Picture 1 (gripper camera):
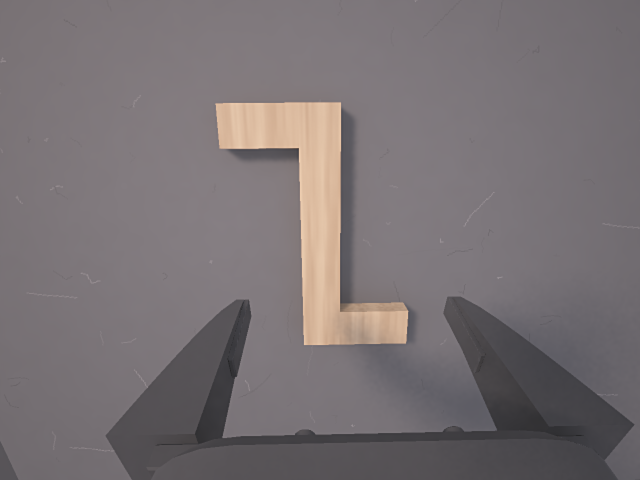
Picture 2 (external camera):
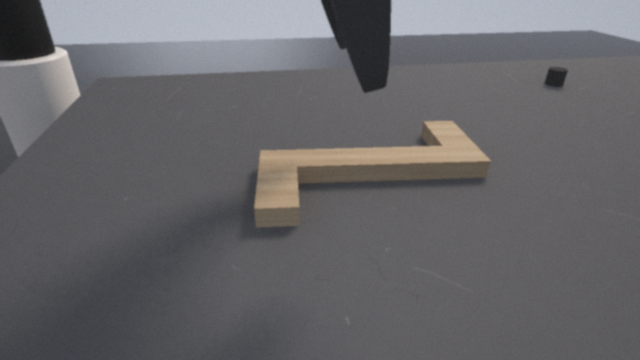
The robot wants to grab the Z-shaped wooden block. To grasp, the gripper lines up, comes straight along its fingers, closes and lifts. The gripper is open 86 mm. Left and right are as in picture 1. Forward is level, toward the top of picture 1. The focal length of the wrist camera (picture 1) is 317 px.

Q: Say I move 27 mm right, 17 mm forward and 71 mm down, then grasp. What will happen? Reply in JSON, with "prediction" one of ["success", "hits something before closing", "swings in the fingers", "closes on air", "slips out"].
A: {"prediction": "hits something before closing"}

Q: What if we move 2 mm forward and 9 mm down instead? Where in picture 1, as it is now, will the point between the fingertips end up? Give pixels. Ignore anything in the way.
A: (346, 293)

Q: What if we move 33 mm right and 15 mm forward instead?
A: (426, 273)
